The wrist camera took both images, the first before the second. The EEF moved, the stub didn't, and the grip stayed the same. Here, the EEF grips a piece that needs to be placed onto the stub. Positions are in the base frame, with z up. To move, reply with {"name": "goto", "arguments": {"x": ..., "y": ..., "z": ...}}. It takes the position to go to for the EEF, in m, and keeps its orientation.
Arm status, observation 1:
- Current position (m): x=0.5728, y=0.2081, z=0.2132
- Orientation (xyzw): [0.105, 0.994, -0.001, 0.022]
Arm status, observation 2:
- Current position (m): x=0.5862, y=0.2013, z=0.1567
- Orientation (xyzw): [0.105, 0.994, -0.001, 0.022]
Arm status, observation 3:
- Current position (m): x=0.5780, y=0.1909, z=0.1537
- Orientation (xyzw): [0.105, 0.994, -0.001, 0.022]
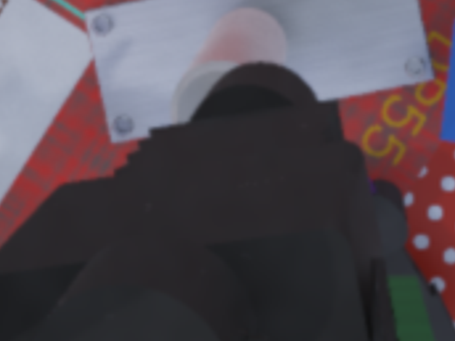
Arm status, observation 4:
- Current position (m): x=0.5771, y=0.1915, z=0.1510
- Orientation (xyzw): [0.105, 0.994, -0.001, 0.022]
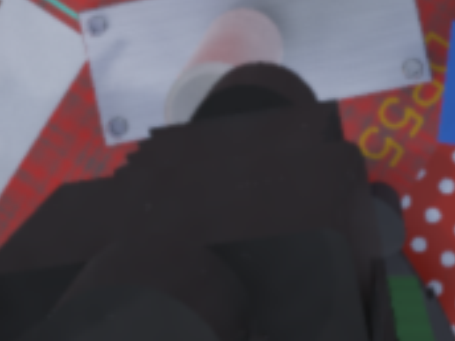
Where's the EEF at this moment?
x=0.5771, y=0.1915, z=0.1510
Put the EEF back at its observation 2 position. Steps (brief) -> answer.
Now at x=0.5771, y=0.1915, z=0.1510
Move by x=0.0091, y=0.0098, z=0.0057
x: 0.5771 + 0.0091 = 0.5862
y: 0.1915 + 0.0098 = 0.2013
z: 0.1510 + 0.0057 = 0.1567
Answer: {"name": "goto", "arguments": {"x": 0.5862, "y": 0.2013, "z": 0.1567}}
